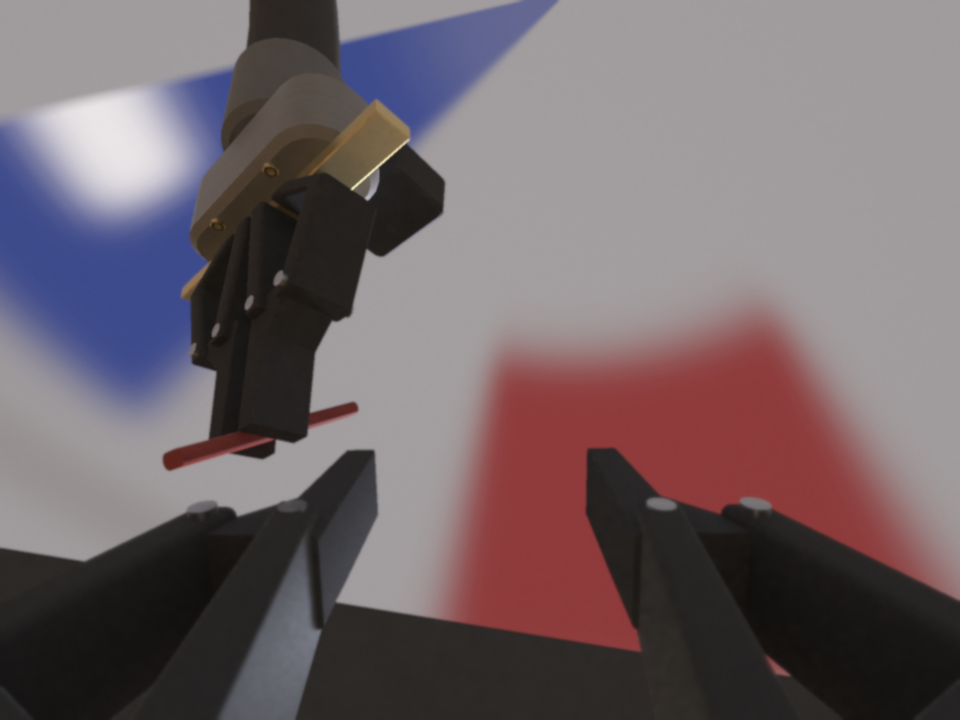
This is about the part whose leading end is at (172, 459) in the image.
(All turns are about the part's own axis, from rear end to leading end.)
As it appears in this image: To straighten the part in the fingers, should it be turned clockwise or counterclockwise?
counterclockwise
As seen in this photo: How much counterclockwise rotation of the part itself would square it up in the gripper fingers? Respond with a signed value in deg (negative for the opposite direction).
4
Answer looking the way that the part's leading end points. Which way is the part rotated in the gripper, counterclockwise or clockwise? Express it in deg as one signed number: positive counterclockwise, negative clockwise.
4
